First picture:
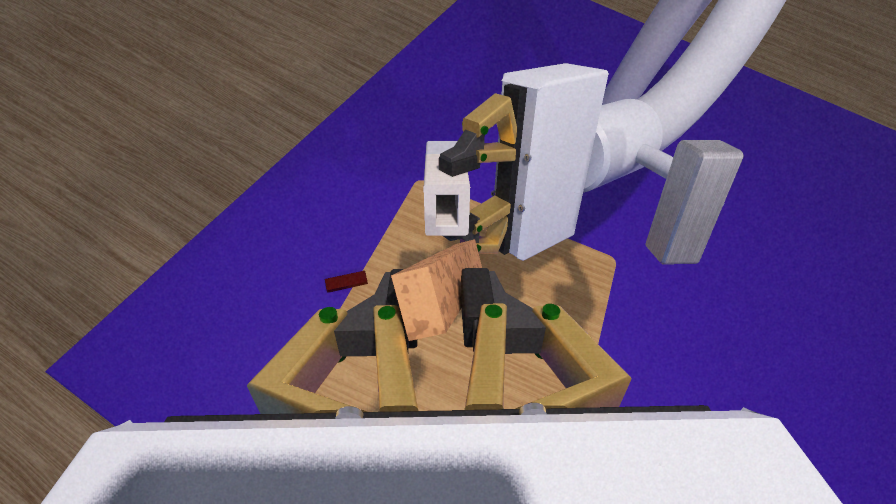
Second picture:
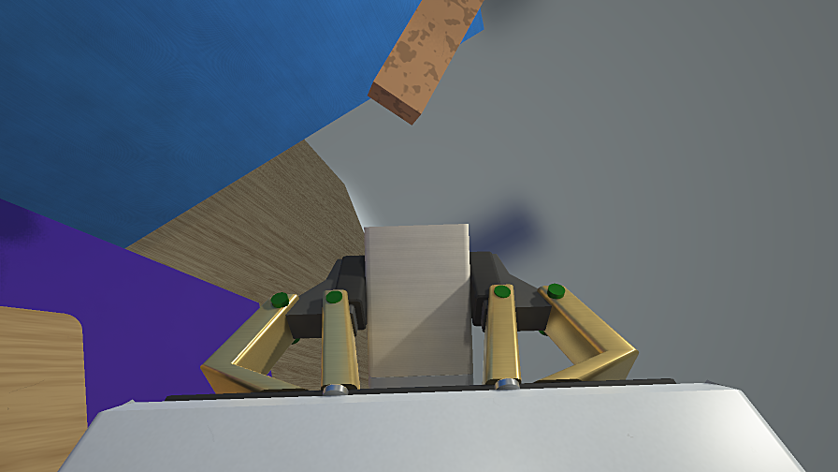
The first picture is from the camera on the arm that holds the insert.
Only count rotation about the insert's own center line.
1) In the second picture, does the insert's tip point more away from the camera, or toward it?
Toward
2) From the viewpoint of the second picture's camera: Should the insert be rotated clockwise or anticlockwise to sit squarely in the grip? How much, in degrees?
Anticlockwise, 14°
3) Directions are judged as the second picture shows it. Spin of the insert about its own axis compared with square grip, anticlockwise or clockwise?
Clockwise
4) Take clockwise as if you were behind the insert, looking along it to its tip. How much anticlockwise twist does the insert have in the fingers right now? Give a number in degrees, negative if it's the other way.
14
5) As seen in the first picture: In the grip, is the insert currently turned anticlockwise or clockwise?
Anticlockwise
